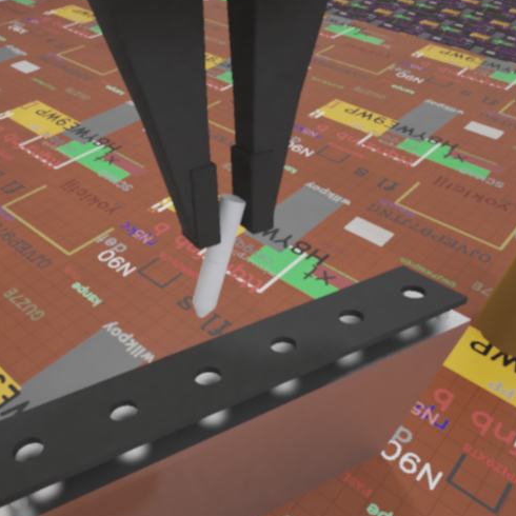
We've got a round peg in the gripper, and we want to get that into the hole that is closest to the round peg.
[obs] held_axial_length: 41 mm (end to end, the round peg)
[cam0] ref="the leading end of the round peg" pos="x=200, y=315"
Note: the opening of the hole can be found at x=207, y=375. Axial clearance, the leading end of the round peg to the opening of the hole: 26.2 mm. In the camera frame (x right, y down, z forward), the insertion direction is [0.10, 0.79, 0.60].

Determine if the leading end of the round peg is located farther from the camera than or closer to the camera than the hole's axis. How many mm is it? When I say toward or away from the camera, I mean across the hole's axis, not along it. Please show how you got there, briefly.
Leading end at x=200, y=315, hole at x=207, y=375
Gap along the axis ≈ 26.2 mm
Pushed straight in, it lands at x=206, y=373
Its miss has a component of 1.6 px farther from the camera
Scale that way ≈ 1.74 px/mm
Offset = 1.6 / 1.74 = 0.9 mm
=> 0.9 mm farther

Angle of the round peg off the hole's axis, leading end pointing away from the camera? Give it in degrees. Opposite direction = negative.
-5

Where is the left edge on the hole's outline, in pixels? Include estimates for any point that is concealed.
x=193, y=376

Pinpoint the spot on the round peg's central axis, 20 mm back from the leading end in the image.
x=215, y=262

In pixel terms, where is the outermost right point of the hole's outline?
x=221, y=374

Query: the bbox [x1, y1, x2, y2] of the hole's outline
[193, 366, 221, 384]

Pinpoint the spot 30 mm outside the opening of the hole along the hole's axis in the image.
x=201, y=308

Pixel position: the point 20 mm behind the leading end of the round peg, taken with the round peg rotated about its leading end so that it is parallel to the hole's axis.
x=195, y=263
